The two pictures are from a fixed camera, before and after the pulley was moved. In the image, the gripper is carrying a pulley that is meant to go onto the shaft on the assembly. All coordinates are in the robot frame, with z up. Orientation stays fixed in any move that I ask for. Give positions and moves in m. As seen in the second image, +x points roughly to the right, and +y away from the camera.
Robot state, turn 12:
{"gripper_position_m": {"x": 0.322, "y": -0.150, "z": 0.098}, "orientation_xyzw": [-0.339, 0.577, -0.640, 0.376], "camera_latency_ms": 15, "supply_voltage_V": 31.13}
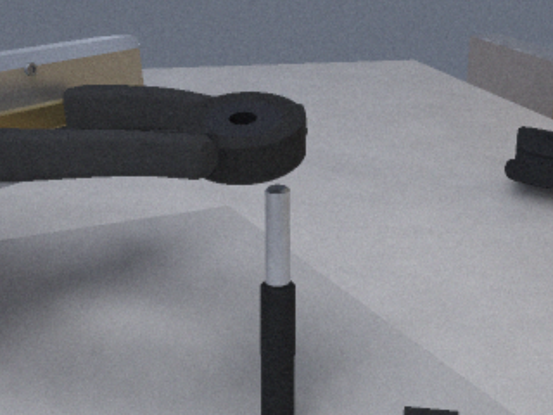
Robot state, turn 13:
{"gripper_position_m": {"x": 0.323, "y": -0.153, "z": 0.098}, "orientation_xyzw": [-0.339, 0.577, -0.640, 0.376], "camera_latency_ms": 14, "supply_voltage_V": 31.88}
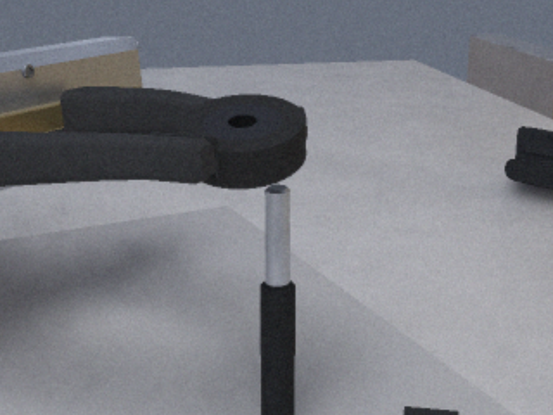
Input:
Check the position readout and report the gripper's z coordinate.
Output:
0.098

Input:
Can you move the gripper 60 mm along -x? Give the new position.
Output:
{"x": 0.263, "y": -0.153, "z": 0.098}
